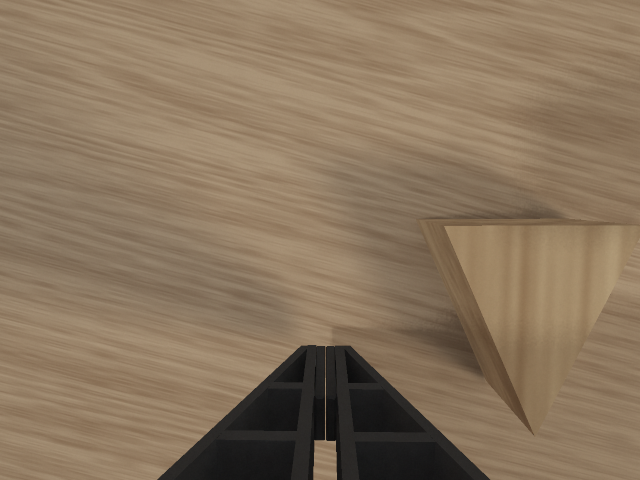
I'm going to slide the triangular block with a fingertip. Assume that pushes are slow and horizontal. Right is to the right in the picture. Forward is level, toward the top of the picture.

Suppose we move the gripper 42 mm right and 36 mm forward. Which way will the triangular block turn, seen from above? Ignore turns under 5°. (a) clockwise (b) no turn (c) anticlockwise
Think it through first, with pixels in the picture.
The push goes from [325, 364] to [497, 224].
In the picture, it goes mostly right.
The center of mass is at [512, 284].
The push's line passes above the center of mass.
Pushing right, above the center of mass, turns it clockwise.
Answer: a

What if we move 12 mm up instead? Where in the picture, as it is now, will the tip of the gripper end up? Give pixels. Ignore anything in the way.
[325, 383]

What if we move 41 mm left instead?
[168, 363]
